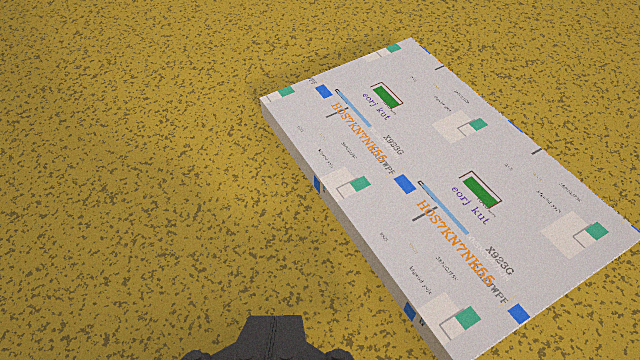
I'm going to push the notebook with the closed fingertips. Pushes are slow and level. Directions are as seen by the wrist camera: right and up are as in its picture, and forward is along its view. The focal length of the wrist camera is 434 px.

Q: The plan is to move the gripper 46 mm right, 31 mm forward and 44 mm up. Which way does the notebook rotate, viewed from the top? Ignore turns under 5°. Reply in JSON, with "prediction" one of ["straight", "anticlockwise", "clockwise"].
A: {"prediction": "straight"}

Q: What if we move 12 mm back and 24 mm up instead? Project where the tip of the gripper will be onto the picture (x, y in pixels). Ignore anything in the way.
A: (272, 265)
